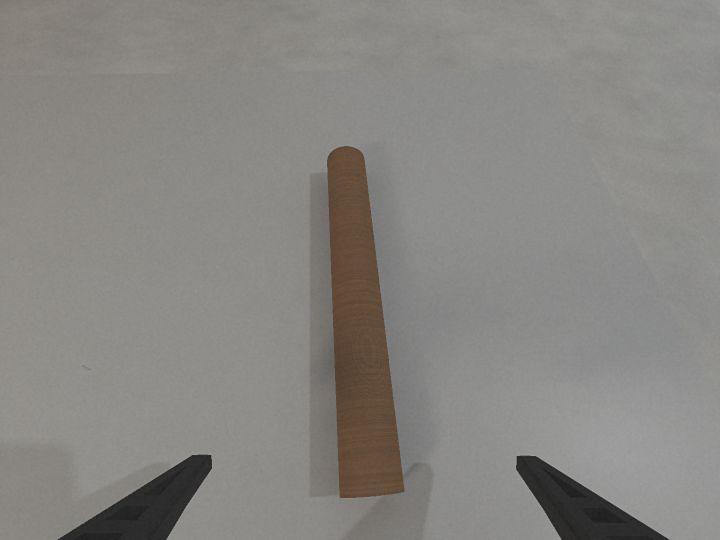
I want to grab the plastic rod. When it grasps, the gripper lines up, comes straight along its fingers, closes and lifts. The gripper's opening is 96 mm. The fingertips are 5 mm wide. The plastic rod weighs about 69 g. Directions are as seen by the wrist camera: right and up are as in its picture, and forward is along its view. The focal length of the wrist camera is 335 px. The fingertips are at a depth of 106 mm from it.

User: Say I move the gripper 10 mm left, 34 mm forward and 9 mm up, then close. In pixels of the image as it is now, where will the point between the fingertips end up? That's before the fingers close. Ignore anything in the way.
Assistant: (337, 395)

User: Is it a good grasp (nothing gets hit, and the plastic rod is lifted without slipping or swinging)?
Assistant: Yes.

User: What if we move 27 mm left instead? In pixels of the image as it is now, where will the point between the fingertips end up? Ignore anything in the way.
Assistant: (277, 461)

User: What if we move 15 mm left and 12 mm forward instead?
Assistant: (321, 441)

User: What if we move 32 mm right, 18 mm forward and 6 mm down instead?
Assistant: (448, 450)

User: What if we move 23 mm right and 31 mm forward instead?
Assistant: (418, 418)
